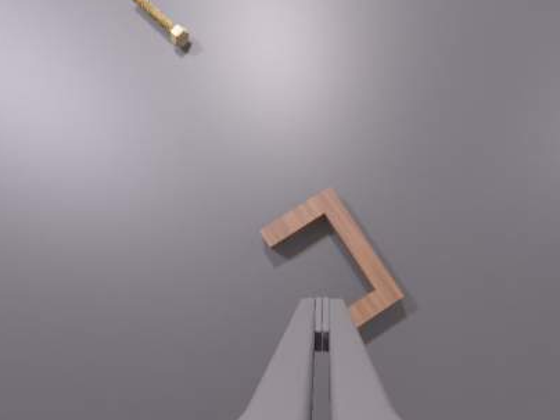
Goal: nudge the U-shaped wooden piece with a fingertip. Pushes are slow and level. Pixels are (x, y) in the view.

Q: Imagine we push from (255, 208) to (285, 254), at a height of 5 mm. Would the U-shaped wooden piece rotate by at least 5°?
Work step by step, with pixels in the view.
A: In the view, it goes mostly down.
The center of mass is at (340, 257).
The push's line passes left of the center of mass.
Pushing down, left of the center of mass, turns it counterclockwise.
Answer: Yes
